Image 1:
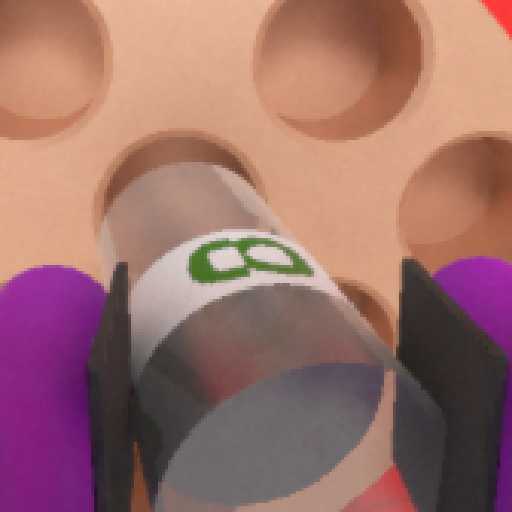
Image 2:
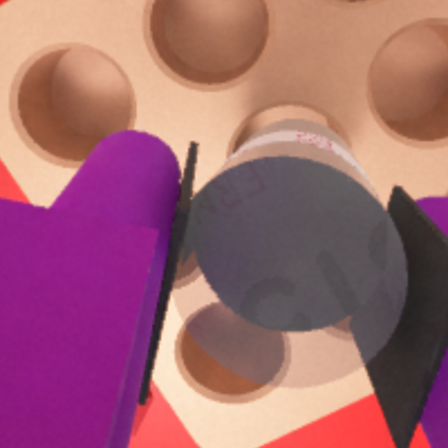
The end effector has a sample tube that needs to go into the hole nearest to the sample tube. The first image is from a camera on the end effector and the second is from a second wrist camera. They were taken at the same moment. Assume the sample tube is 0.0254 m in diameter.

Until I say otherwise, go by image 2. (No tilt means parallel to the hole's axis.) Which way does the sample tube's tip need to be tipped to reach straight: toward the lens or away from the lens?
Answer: Toward the lens, by 9°.
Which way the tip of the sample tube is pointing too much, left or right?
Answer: It points too much to the right.
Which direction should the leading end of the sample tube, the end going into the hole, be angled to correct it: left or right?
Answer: left
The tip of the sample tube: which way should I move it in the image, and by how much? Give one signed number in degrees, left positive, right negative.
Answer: 5°
